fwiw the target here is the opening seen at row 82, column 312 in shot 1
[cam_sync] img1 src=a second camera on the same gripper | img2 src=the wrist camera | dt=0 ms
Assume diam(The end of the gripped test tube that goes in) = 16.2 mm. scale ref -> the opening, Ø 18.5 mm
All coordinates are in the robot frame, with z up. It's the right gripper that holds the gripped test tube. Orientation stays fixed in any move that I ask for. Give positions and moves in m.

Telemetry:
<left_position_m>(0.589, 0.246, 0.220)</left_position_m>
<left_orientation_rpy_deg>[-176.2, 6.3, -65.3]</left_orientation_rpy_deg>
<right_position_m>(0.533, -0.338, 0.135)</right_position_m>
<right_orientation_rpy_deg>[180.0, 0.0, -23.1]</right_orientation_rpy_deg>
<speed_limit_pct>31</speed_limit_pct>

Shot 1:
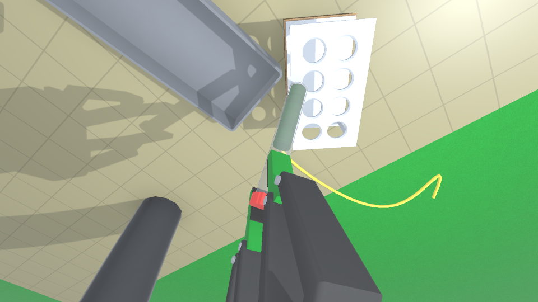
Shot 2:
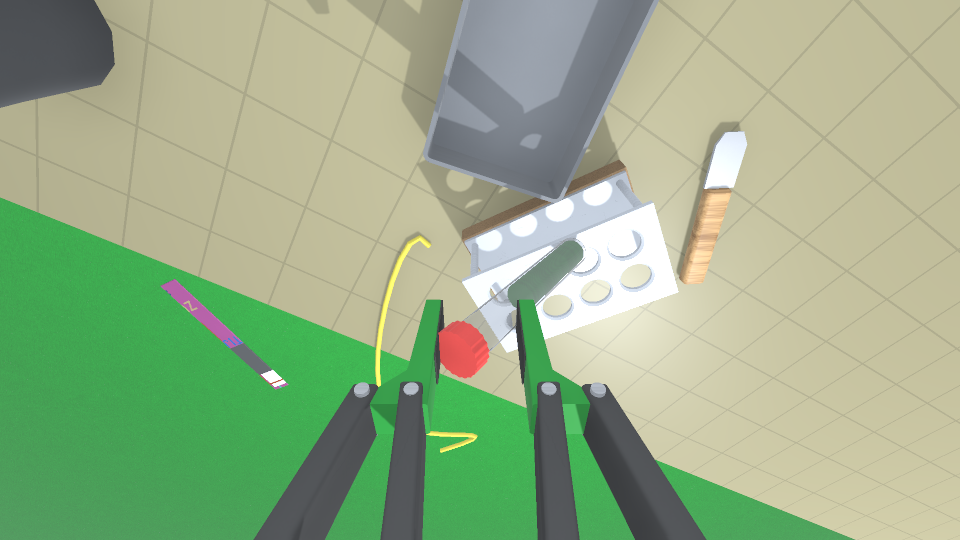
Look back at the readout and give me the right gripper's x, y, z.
(0.533, -0.338, 0.135)

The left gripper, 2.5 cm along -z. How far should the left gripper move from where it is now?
(0.000, 0.000, -0.025)
